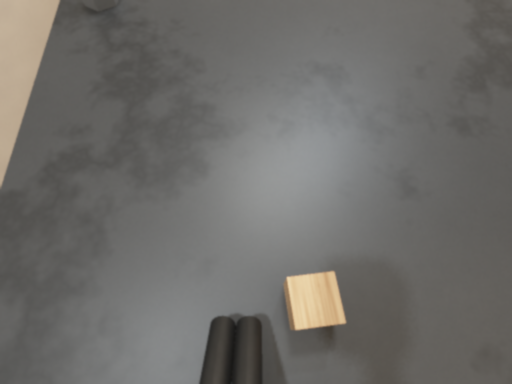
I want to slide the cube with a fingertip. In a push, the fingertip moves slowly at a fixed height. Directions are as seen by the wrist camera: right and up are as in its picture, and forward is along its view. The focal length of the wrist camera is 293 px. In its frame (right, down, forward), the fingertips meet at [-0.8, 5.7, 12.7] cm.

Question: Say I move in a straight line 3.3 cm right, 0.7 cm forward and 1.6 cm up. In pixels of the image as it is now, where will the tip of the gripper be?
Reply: [309, 282]

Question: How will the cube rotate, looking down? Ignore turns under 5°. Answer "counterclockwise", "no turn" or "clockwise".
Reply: clockwise

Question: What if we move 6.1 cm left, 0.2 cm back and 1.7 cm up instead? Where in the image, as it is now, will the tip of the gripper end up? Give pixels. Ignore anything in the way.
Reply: [92, 286]

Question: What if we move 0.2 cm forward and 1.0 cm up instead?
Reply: [236, 300]

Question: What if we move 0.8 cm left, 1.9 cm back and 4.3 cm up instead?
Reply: [212, 231]

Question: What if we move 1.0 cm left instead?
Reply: [213, 323]
